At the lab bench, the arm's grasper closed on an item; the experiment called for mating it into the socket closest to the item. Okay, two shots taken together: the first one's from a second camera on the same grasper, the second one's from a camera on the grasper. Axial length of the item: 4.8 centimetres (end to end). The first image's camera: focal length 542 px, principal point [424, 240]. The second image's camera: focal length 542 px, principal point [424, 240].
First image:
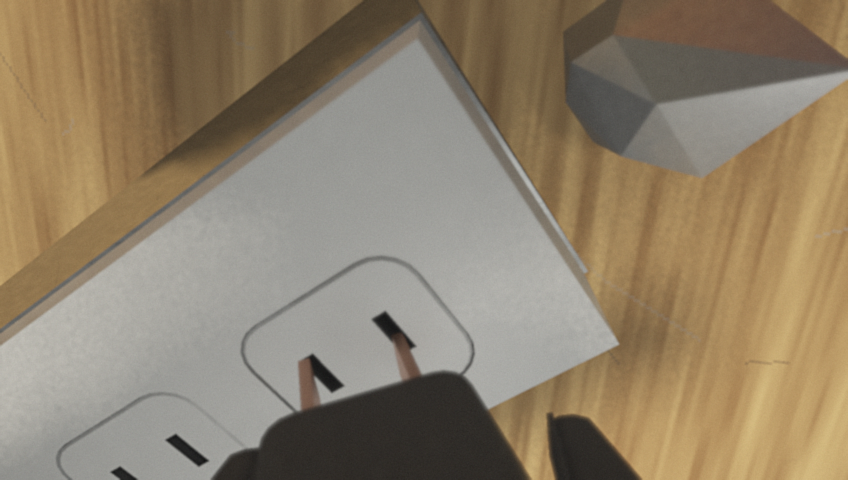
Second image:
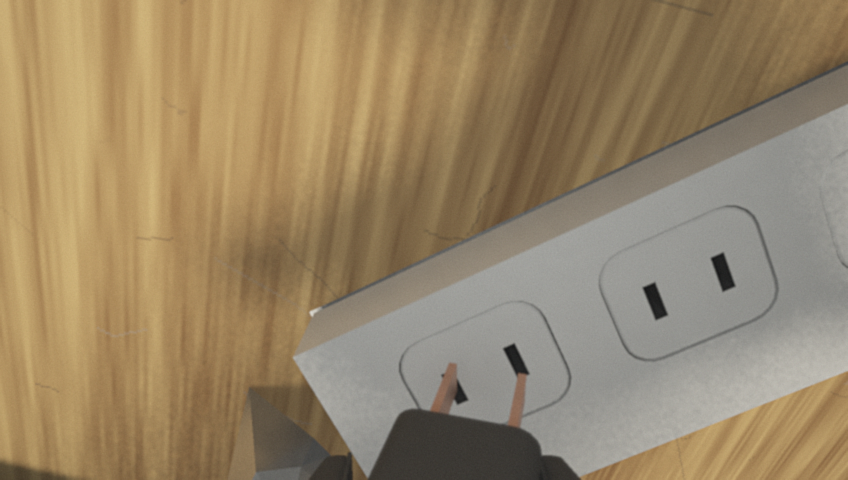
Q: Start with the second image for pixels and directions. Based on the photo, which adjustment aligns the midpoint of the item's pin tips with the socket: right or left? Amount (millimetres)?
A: 0 mm
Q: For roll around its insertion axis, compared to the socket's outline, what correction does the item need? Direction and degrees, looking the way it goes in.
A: Counterclockwise 26.1°
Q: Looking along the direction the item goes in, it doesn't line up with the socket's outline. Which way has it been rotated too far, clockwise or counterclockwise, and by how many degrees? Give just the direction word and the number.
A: clockwise 26.1
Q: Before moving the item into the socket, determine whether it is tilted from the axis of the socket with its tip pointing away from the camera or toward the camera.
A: toward
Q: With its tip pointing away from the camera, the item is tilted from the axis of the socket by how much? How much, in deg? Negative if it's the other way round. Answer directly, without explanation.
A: -4.1
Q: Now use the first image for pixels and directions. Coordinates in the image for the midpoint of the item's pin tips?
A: [355, 365]
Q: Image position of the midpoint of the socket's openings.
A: [357, 353]
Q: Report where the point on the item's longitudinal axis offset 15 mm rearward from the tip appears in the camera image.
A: [372, 432]
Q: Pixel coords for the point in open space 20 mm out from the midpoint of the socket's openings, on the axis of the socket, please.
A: [335, 473]
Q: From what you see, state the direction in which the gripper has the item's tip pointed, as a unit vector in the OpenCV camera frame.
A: [-0.25, -0.28, 0.93]
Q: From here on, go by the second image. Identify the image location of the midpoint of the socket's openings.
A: [485, 374]
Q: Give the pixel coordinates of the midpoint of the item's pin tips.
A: [487, 381]
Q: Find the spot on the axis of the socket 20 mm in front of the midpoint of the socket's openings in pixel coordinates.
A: [499, 442]
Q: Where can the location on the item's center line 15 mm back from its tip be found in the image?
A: [470, 439]
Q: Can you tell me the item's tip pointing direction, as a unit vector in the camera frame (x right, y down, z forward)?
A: [0.28, -0.39, 0.88]
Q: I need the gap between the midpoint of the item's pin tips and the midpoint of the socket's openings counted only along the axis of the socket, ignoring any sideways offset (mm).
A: 2 mm
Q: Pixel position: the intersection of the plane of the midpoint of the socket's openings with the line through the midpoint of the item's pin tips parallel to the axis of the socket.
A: [485, 374]
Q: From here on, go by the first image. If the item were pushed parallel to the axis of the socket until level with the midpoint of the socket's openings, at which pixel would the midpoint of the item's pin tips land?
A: [357, 353]
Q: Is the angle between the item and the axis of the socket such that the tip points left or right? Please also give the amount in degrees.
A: left, 12.5 degrees
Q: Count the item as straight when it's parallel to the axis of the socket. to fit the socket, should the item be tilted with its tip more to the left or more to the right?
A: right
